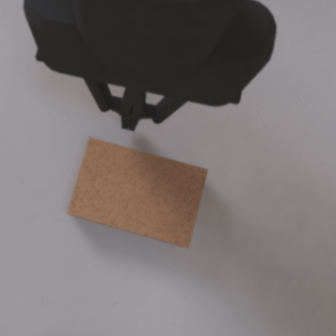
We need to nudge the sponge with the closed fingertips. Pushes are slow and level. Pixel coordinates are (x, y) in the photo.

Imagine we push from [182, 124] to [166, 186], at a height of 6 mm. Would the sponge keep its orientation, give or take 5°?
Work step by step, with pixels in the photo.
In the photo, it goes mostly down.
The center of mass is at [136, 193].
The push's line passes right of the center of mass.
Pushing down, right of the center of mass, turns it clockwise.
Answer: No
